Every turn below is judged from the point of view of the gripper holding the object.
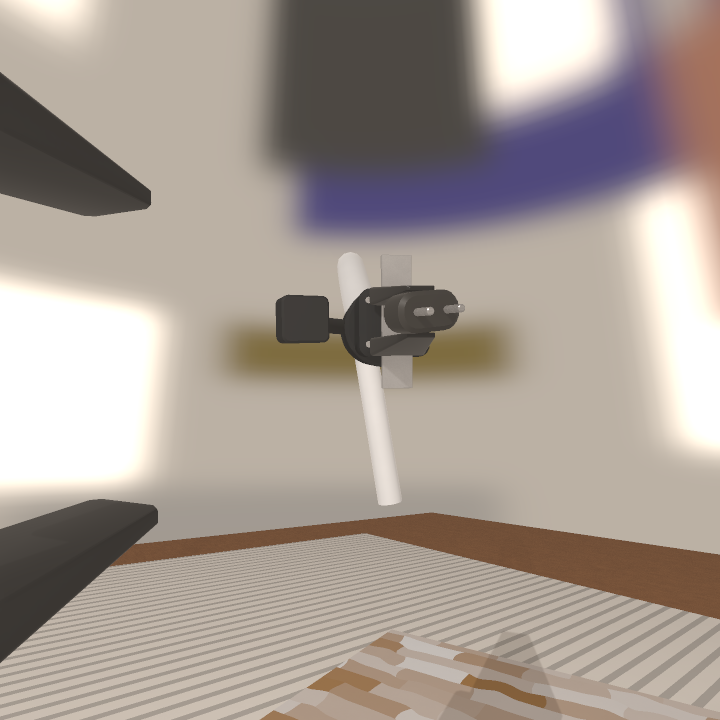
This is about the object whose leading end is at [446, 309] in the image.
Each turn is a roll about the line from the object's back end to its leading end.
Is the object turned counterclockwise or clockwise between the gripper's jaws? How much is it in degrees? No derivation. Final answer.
Clockwise, 6°
